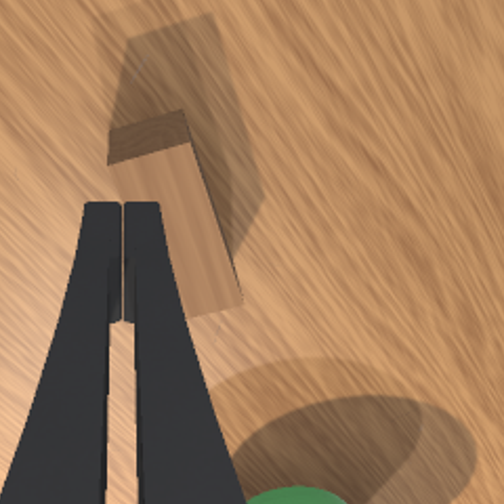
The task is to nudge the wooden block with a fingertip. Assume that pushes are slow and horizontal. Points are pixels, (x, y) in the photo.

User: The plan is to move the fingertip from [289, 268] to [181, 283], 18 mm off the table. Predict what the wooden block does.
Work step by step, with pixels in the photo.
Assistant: In the photo, it goes mostly left.
The center of mass is at [177, 218]. Projected to the push's height, it's at [179, 229].
The push's line passes below the center of mass.
Pushing left, below the center of mass, turns it clockwise.
Answer: It slides, and turns clockwise by about 35° (seen from above).
